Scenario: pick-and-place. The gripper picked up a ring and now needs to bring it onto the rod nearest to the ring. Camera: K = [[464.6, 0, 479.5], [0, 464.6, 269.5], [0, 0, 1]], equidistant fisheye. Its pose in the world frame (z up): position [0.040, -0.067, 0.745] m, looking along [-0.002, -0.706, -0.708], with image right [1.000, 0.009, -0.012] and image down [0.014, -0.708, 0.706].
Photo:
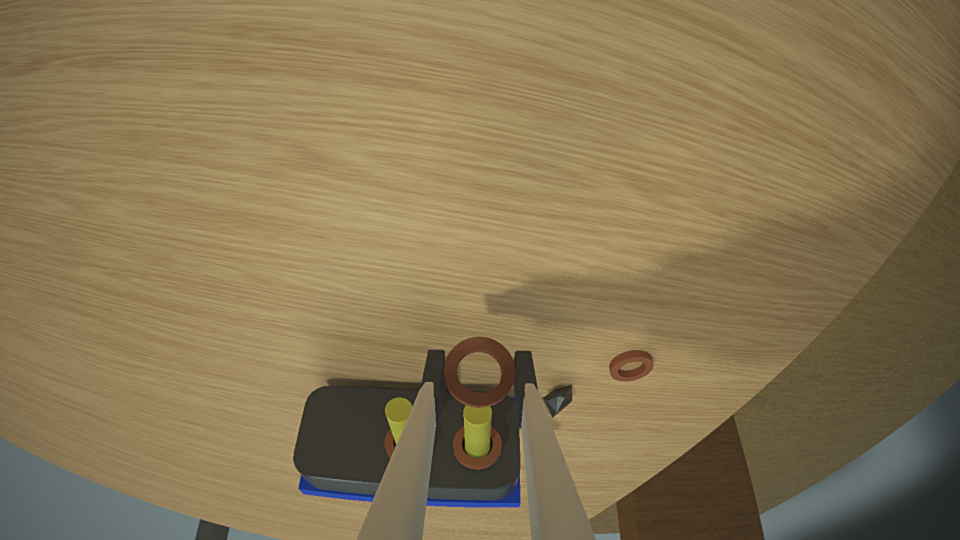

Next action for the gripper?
Tilt the ring's back end 4 degrees left and 19 degrees away from the camera, pivoting on its leading end. Move the ring 7.5 mm away from the camera. Then slide it straight on.

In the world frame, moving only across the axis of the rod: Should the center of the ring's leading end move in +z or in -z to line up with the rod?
-z

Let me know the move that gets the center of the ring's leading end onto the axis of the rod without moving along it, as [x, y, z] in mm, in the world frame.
[-0.4, 0.0, -7.5]

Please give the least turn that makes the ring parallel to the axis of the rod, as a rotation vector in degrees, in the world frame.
[-19, 0, 4]

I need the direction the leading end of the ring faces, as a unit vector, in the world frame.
[-0.06, -0.94, -0.33]
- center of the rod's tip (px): (477, 412)
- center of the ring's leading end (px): (479, 373)
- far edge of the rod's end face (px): (477, 400)
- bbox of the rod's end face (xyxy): [463, 400, 491, 424]
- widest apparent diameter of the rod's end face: 28 px
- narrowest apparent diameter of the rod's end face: 24 px
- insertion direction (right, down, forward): [-0.01, 0.71, 0.71]
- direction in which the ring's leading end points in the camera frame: [-0.07, 0.44, 0.90]

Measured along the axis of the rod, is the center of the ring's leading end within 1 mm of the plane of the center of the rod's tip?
no
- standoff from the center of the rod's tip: 42.4 mm
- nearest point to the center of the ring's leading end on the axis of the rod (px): (478, 355)
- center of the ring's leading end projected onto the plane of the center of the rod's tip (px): (478, 428)
